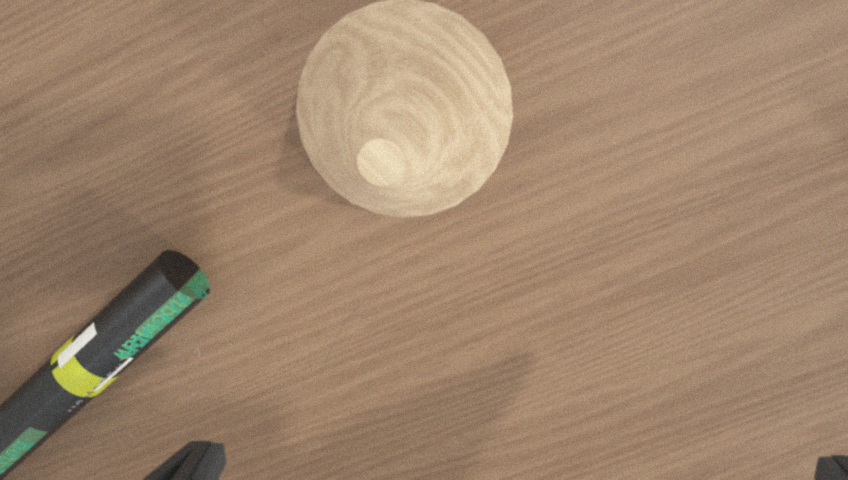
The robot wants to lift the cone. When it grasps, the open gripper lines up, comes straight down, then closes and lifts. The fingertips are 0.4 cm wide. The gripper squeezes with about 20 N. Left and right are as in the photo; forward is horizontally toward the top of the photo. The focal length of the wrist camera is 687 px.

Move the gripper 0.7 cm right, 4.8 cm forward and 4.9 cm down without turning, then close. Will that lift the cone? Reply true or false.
false

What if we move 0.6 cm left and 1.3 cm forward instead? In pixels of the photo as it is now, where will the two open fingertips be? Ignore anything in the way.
[175, 375] and [786, 386]

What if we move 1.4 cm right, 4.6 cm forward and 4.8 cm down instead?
[347, 109] and [809, 110]
